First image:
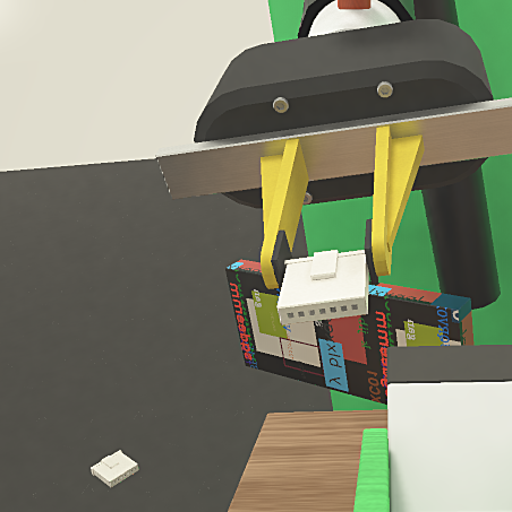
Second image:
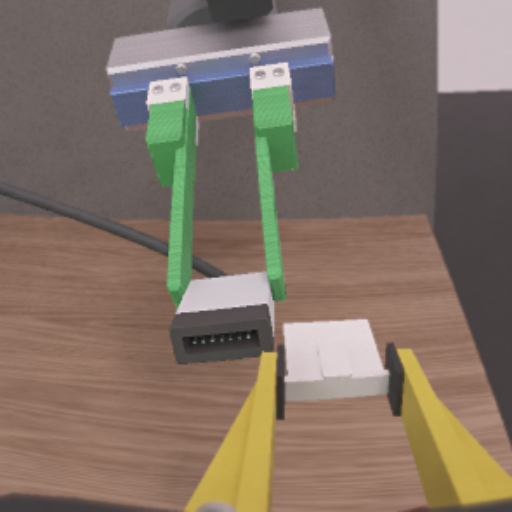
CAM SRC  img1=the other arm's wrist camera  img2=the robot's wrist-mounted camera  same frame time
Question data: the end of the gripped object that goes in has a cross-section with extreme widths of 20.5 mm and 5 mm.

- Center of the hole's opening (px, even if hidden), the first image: [449, 364]
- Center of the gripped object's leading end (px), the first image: [322, 311]
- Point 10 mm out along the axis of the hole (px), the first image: [445, 333]
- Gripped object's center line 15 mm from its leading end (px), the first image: [326, 280]
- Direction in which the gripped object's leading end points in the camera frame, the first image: [0.00, 0.42, -0.91]
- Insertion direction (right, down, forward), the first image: [0.00, 0.57, -0.82]
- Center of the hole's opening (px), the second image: [220, 342]
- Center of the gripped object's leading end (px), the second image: [325, 329]
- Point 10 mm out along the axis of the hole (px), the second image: [217, 358]
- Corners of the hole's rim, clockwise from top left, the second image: [181, 337], [257, 329], [260, 346], [185, 354]
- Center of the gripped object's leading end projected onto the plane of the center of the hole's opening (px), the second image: [321, 311]
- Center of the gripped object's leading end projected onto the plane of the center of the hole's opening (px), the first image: [319, 348]

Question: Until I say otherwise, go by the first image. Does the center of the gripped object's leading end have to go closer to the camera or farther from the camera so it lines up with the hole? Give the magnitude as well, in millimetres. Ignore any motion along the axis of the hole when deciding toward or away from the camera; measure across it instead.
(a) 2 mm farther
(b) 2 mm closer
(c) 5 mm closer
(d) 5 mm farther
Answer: d

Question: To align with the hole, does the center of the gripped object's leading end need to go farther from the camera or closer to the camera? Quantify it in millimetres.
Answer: 5 mm farther

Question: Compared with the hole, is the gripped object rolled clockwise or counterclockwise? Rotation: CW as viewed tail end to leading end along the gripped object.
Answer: Clockwise

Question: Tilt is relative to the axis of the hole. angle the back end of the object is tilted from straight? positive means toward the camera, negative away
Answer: -9.7°
